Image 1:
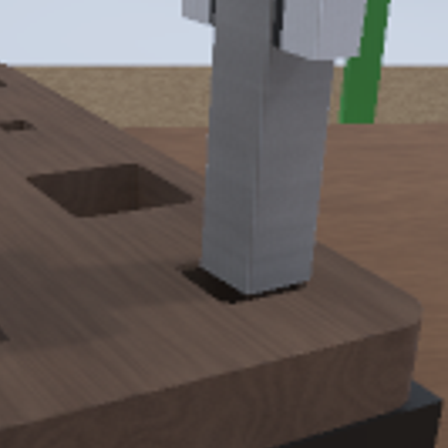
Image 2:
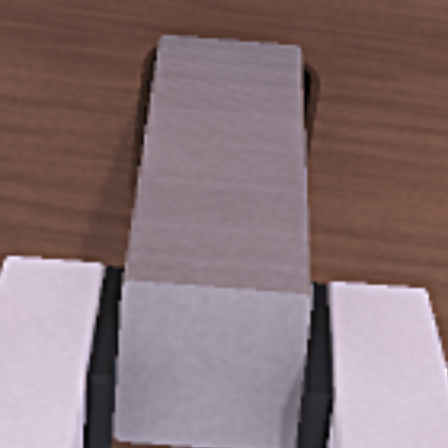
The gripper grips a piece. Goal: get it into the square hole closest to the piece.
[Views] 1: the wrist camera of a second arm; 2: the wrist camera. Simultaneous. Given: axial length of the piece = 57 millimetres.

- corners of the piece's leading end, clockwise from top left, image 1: (199, 265), (262, 251), (312, 279), (247, 295)

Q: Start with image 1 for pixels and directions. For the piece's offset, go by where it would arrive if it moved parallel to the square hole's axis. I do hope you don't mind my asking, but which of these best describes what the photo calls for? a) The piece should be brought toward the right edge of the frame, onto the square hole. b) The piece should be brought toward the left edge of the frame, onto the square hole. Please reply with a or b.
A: b

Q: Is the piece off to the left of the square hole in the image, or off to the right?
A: It's off to the right.
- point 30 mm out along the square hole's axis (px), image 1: (252, 121)
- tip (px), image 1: (255, 272)
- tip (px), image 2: (225, 106)
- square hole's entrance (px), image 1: (240, 276)
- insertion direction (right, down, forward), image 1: [-0.06, 0.87, 0.48]
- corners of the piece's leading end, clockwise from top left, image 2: (159, 34), (302, 45), (288, 176), (150, 165)
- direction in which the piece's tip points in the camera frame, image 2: [0.04, -0.48, 0.88]
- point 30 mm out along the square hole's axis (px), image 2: (215, 257)
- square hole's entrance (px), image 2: (222, 135)

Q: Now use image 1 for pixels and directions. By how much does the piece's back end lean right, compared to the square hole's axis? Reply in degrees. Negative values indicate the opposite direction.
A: 0

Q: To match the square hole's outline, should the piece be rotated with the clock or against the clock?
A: with

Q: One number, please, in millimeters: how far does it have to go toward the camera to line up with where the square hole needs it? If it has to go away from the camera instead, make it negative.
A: +2.2 mm

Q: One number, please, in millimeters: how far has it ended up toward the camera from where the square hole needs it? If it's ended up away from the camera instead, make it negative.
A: -2.2 mm
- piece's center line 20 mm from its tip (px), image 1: (263, 172)
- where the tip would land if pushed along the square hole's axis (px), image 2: (225, 106)
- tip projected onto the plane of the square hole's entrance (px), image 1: (255, 273)
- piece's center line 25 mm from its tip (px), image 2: (219, 203)

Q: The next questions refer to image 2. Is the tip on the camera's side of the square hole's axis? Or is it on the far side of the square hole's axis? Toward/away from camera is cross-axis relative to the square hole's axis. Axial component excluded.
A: camera's side

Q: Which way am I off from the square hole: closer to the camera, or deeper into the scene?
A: Closer to the camera.
